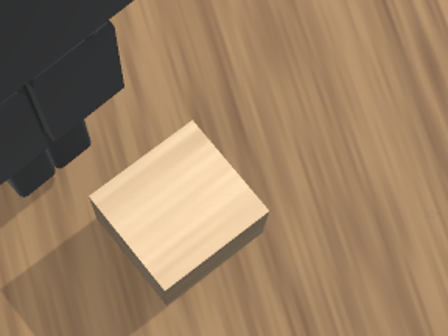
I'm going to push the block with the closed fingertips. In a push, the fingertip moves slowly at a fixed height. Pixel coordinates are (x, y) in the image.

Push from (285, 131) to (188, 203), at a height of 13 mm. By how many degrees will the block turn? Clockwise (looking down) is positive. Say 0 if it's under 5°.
0
